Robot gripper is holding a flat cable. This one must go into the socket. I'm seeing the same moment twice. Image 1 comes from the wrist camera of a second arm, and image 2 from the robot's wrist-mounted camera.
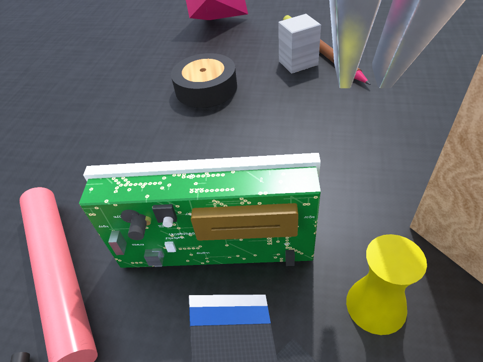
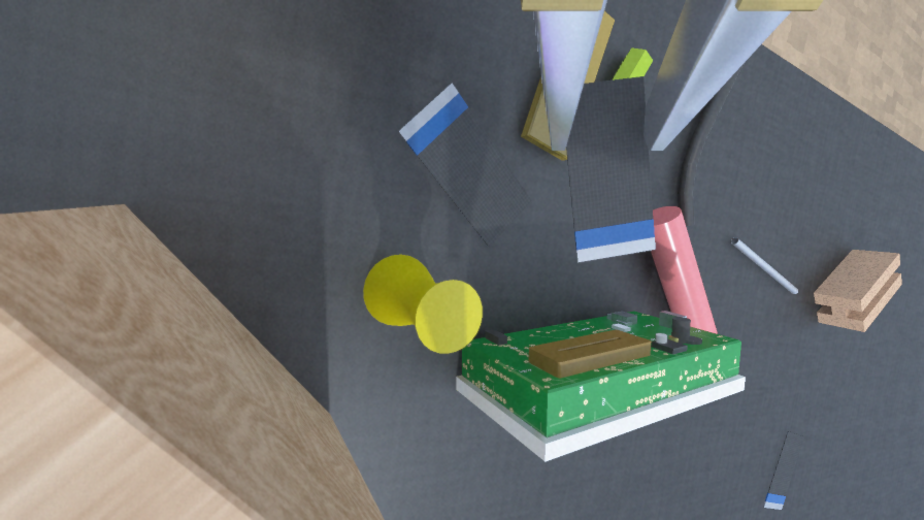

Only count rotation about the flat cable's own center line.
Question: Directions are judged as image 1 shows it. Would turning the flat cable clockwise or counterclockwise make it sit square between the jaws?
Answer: clockwise
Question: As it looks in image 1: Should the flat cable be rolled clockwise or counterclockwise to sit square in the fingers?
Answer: clockwise
